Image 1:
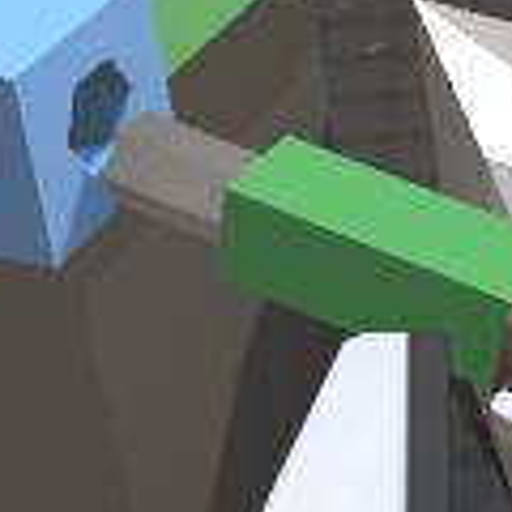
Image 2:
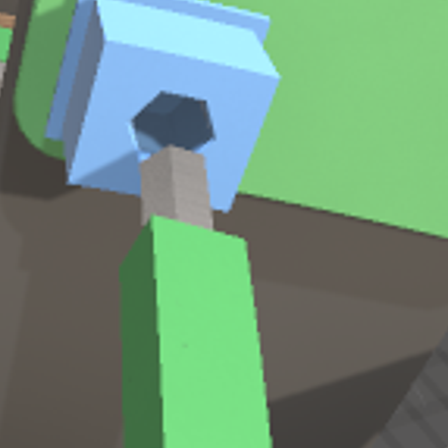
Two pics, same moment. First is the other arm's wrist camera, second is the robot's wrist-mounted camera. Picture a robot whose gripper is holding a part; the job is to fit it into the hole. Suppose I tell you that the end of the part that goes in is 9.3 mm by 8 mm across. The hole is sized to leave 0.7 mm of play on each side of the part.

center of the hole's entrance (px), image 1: (101, 117)
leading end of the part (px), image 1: (128, 155)
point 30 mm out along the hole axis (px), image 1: (382, 163)
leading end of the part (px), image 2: (173, 170)
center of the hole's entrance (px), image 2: (172, 130)
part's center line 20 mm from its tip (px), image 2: (185, 297)
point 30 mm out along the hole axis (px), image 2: (216, 283)
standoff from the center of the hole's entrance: 1.0 mm
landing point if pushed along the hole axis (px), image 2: (172, 166)
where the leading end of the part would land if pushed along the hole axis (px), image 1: (119, 153)
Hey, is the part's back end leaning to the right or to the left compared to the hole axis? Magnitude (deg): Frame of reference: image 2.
7.1° left
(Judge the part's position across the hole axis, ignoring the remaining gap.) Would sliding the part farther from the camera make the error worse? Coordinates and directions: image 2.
Yes
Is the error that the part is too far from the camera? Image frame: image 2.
Yes
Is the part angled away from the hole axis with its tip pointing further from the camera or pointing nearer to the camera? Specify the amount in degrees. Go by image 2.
11.0° nearer
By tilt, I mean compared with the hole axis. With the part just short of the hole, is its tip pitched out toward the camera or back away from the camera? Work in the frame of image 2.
Out toward the camera
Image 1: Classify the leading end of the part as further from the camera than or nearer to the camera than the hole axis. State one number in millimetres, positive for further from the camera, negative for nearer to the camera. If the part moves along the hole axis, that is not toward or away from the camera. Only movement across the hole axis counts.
4.1
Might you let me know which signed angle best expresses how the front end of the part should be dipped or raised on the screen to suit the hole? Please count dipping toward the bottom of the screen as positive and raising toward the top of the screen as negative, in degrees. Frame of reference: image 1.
+10.9°
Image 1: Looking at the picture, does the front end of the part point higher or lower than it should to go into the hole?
higher
